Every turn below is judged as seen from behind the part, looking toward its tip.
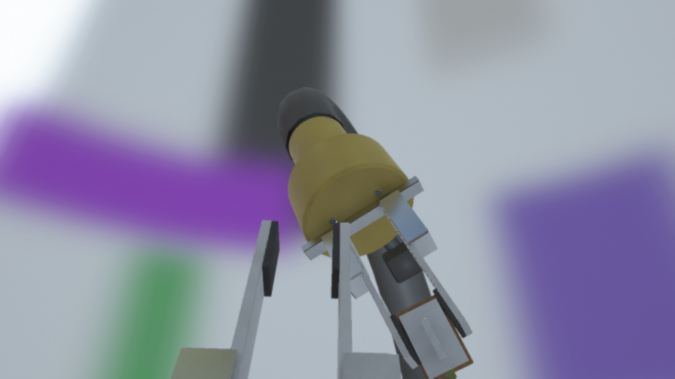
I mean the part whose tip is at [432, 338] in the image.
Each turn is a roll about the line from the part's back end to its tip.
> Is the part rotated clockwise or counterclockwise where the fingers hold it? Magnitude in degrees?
5° counterclockwise

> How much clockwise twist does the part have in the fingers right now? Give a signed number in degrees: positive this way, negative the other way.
-5
